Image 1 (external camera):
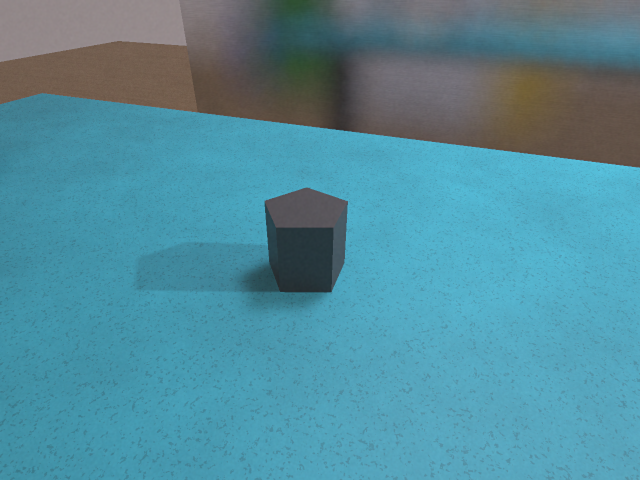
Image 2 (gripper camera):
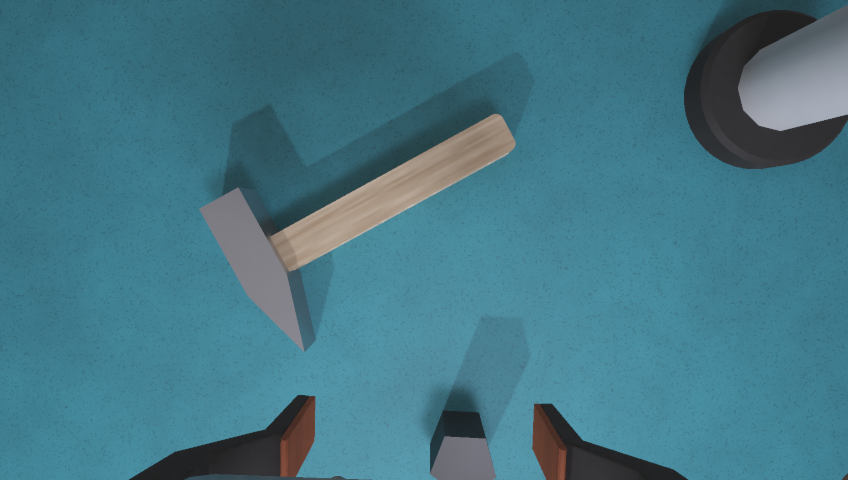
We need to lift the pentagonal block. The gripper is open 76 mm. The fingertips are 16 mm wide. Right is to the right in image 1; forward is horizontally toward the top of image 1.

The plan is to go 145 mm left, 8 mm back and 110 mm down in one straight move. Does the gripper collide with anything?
No.
